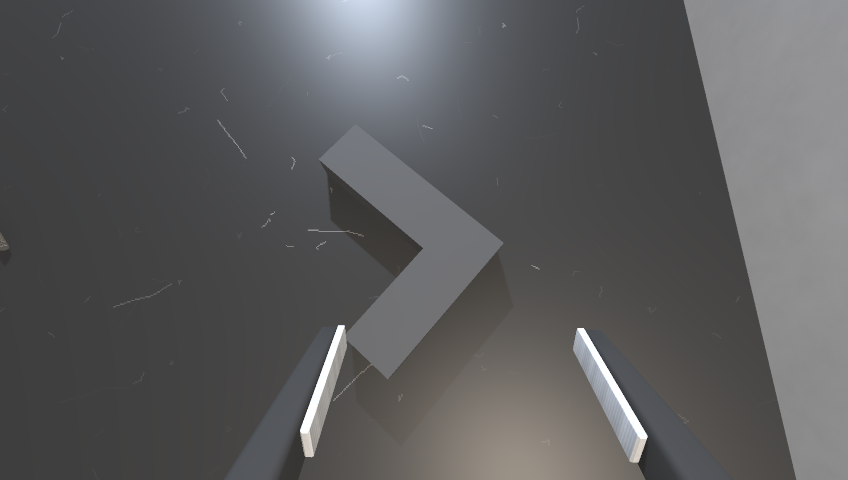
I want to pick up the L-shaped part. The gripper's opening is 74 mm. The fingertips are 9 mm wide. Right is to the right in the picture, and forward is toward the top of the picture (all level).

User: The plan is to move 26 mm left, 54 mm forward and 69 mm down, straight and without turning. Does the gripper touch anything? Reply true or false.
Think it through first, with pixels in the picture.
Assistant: Path of the gripper's tip: [459, 337] to [398, 236]
Height above the table: 60 mm to -9 mm
After 61 mm, a finger hits the L-shaped part at [493, 254].
Answer: true

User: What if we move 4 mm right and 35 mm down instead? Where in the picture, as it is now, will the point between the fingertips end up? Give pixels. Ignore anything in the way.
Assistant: [462, 339]

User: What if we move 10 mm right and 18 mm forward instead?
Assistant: [489, 281]

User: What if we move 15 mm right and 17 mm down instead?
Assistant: [497, 338]

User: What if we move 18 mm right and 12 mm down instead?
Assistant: [506, 337]
